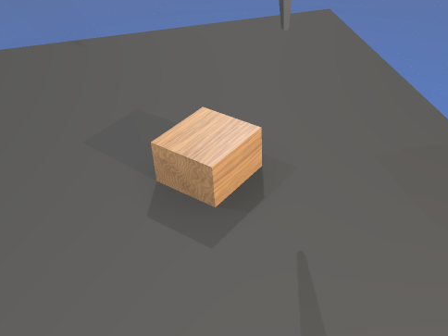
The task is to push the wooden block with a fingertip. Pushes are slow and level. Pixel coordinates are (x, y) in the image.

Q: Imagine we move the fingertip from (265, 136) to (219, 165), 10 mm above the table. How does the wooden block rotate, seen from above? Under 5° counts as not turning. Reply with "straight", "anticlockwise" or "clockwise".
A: clockwise
